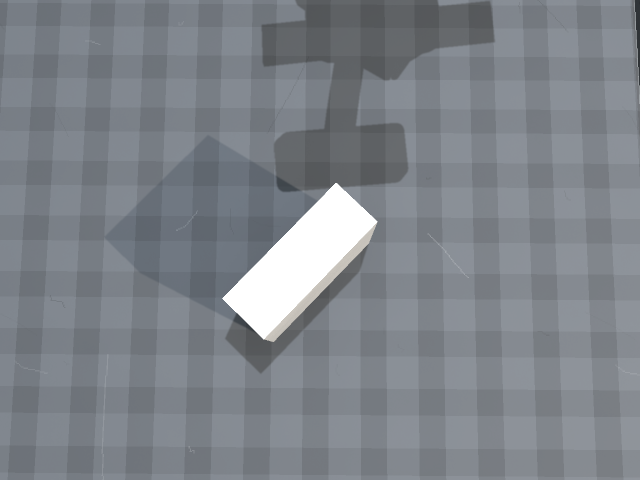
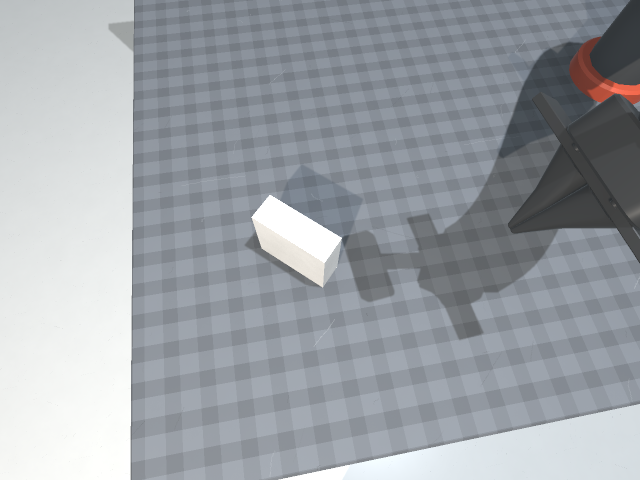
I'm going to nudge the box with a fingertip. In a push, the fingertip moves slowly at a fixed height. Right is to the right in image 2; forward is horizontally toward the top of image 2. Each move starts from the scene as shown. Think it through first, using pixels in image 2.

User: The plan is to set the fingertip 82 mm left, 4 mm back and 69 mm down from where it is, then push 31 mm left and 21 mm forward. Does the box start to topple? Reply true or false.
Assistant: Center of mass: (297, 243)
Path: (364, 271) to (323, 245)
The push is 57 mm up, and the edge of the base is 34 mm past the center of mass.
Tipping takes table friction over about 0.6, and most tables have less.
Answer: false

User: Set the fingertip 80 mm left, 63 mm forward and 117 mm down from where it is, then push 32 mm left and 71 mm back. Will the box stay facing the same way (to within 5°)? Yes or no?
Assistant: Center of mass: (297, 243)
Path: (357, 220) to (323, 293)
Looking along the push, its line passes 35 mm left of the center of mass.
Pushing on the left turns it clockwise.
Answer: No

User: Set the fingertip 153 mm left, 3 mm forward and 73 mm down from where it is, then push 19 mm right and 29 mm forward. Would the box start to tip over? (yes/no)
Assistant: Center of mass: (297, 243)
Path: (273, 264) to (298, 231)
The push is 53 mm up, and the edge of the base is 12 mm past the center of mass.
Tipping takes table friction over about 0.2, and most tables have more.
Answer: yes

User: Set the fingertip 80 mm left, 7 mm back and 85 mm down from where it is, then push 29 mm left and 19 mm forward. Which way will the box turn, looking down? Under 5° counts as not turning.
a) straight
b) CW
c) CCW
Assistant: Center of mass: (297, 243)
Path: (364, 281) to (327, 258)
The line of the push goes through the center of mass.
That leaves almost no lever to turn it.
Answer: a

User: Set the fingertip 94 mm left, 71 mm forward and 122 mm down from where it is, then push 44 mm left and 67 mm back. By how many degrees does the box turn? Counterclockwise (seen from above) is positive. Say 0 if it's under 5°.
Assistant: Center of mass: (297, 243)
Path: (341, 214) to (293, 281)
Looking along the push, its line passes 10 mm left of the center of mass.
Pushing on the left turns it clockwise.
Answer: -53
